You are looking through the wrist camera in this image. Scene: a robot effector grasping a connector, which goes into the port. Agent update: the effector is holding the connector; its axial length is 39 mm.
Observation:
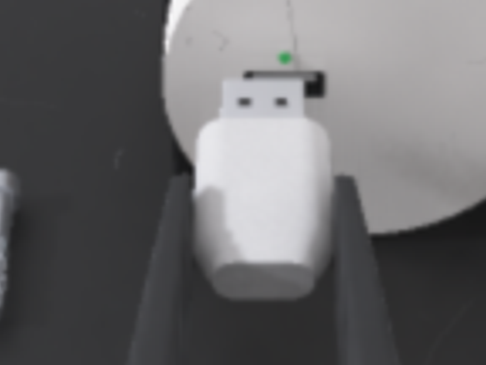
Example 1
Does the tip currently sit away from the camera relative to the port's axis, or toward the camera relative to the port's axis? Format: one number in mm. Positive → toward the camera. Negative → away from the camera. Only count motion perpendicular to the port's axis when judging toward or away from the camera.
2.0
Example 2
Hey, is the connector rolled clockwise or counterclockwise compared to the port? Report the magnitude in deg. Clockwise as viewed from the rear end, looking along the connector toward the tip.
0°
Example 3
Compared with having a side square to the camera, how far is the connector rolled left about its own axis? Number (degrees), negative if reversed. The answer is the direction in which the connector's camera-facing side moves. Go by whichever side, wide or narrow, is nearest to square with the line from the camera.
0
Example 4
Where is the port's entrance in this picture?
[284, 85]
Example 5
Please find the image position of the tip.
[263, 91]
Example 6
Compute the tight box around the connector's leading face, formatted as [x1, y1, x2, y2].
[222, 79, 303, 102]
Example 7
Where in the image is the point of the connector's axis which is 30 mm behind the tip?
[263, 229]
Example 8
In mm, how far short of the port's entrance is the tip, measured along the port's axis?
4.0 mm
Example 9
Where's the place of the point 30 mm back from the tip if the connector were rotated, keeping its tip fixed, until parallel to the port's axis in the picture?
[263, 229]
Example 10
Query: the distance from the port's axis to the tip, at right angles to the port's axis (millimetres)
3.8 mm
